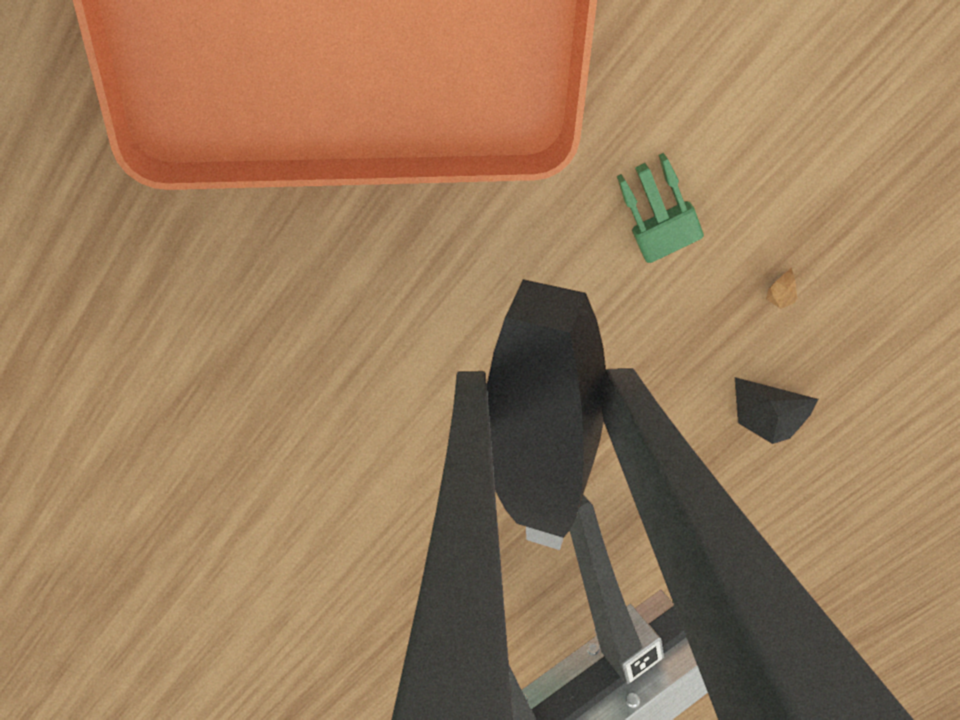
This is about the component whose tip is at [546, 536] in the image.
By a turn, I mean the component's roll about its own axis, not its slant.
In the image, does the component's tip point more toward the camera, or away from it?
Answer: Away
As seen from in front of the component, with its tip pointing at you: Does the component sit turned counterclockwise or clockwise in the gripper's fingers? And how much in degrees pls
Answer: 22° counterclockwise
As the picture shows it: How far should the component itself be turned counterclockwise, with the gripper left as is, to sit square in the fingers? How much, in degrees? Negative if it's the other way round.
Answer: +22
